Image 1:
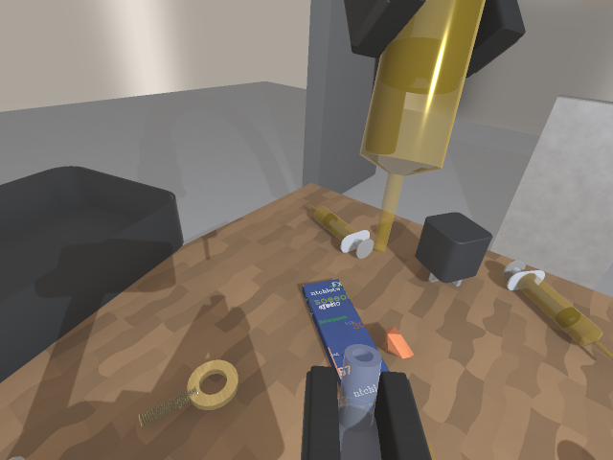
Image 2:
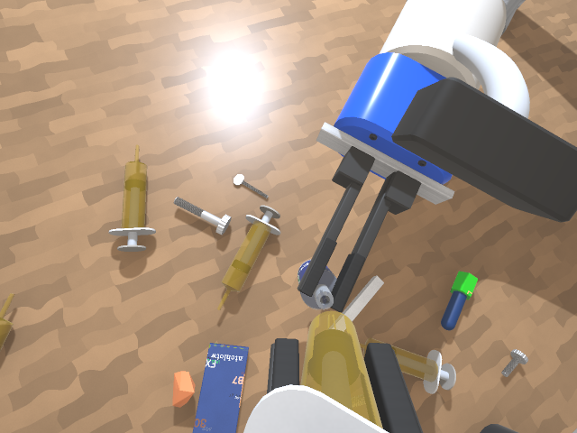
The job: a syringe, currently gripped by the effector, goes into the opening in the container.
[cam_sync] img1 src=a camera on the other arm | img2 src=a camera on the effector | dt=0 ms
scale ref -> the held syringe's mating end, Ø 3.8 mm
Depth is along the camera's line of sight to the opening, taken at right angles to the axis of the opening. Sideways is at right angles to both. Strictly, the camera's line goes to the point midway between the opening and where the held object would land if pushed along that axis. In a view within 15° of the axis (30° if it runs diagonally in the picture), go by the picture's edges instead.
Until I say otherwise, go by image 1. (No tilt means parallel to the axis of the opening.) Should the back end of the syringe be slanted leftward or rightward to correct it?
It should be slanted leftward.
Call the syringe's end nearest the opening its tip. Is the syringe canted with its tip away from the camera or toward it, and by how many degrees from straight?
Tip toward the camera, 4°
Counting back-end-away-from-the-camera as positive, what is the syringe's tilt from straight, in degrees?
4 degrees
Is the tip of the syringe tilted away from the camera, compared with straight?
No
